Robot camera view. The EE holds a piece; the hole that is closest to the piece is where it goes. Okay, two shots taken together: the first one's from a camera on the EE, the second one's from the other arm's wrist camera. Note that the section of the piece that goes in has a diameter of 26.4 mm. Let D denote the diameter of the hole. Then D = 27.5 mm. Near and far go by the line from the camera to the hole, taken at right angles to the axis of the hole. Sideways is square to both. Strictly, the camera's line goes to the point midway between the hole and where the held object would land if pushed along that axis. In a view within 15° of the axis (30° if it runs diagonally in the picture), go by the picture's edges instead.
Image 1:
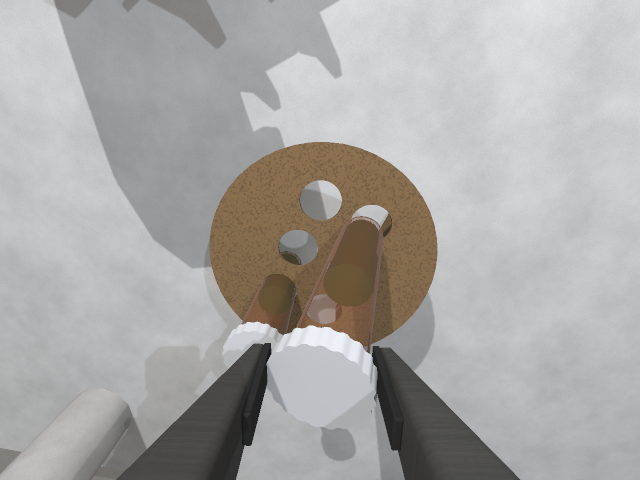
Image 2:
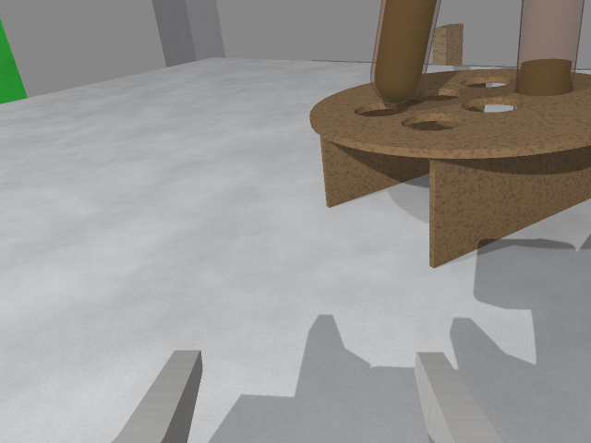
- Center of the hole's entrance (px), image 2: (381, 109)
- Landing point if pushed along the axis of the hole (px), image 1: (363, 228)
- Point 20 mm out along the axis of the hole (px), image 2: (380, 68)
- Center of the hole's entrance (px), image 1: (371, 225)
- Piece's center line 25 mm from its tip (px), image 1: (359, 245)

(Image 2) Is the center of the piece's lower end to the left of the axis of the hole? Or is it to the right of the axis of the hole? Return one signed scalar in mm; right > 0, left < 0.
5.5

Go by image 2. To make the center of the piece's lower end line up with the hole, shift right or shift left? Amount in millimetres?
5.5 mm left
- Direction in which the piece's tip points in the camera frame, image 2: [-0.09, 0.88, 0.48]

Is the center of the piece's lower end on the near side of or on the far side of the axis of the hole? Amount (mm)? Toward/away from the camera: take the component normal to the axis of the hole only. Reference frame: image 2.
0.2 mm to the near side
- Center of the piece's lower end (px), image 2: (392, 102)
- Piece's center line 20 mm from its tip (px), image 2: (400, 61)
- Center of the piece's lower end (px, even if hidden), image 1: (363, 229)
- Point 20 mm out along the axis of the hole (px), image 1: (374, 235)
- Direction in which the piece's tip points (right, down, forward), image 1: [0.25, -0.39, 0.89]
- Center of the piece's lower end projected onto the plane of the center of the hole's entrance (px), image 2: (392, 108)

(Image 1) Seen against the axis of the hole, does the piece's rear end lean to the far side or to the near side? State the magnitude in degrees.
0.3° to the far side

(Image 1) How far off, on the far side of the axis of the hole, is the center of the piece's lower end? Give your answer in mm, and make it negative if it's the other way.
0.4

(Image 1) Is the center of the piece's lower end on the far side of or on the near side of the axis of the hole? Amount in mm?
0.4 mm to the far side
